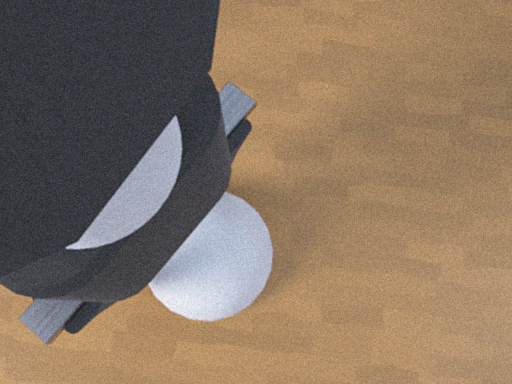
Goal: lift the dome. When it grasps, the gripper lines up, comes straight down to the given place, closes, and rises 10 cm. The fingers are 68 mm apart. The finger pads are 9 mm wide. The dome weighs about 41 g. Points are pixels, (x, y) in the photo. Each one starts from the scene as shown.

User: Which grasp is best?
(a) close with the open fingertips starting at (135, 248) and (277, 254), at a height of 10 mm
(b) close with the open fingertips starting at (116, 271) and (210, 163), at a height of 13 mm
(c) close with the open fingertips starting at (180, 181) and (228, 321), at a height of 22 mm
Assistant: (a)
